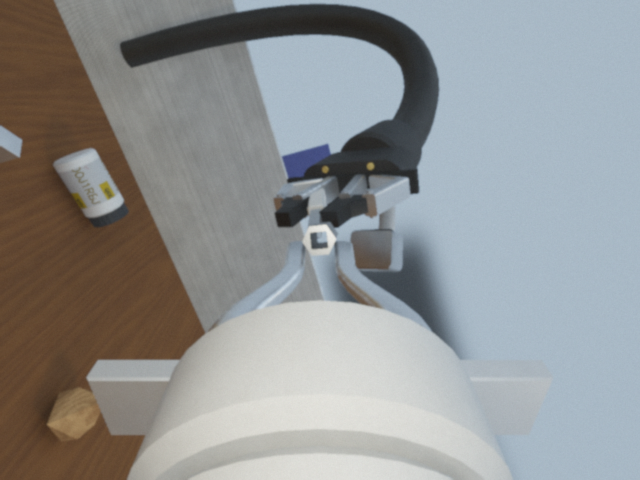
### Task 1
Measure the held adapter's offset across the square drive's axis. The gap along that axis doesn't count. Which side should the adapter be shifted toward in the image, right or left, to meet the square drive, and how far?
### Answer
Left, 4.7 mm
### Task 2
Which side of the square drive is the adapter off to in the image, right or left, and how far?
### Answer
Right, 4.7 mm
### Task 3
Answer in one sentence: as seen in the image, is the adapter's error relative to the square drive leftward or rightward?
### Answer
Its error is rightward.
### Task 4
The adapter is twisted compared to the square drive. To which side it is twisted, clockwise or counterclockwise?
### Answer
Clockwise
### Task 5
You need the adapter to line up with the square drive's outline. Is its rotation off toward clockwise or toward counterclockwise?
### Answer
It's off toward clockwise.
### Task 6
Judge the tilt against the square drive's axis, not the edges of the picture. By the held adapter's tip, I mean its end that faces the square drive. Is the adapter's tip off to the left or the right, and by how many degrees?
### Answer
The right, 4°
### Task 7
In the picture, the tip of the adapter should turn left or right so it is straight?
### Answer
left
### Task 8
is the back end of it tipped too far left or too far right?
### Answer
left
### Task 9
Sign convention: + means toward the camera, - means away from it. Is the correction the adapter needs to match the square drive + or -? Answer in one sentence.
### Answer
The correction is -.
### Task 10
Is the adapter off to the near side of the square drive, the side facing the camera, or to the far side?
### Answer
near
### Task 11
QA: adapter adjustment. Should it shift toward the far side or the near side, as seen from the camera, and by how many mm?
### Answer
Far side, 4.7 mm
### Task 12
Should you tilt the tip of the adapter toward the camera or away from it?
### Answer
toward
